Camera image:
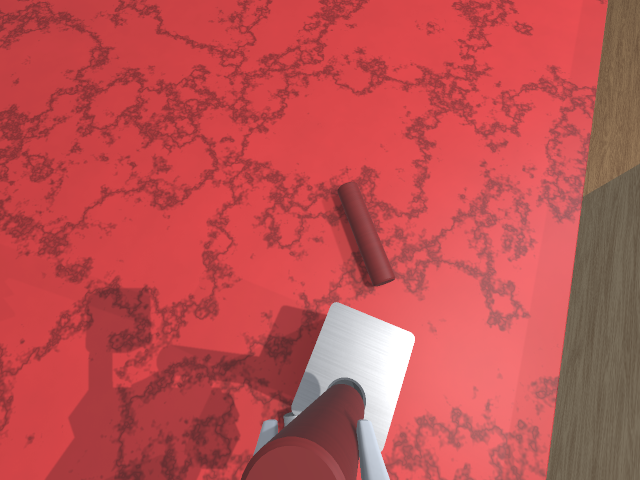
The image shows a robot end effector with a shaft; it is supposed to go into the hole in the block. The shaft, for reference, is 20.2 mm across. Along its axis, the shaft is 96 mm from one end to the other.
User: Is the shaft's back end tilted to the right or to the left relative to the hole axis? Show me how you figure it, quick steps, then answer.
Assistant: Tip at (342, 407)
50 mm back along its center line: (327, 435)
If it were straight, that would be at (354, 435)
The difference has a component of 26.9 px to the left
At about 3.27 px/mm, that's 26.9 / 3.27 = 8.2 mm
Its back end leans asin(8.2 / 50) = 9° that way, so its tip points to the right
So: left
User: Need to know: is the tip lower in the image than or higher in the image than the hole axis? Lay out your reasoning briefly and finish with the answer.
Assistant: Tip at (342, 407), hole at (345, 400)
Gap along the axis ≈ 34.2 mm
Pushed straight in, it lands at (337, 397)
Its miss has a component of 2.7 px toward the top of the picture
Scale that way ≈ 1.99 px/mm
Offset = 2.7 / 1.99 = 1.4 mm
So: higher
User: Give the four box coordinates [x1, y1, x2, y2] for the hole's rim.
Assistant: [326, 379, 363, 421]
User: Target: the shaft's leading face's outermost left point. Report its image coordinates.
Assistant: (323, 407)
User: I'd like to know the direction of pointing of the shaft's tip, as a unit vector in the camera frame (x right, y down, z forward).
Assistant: [0.16, 0.33, 0.93]
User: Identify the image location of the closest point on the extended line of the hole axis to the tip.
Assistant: (351, 411)
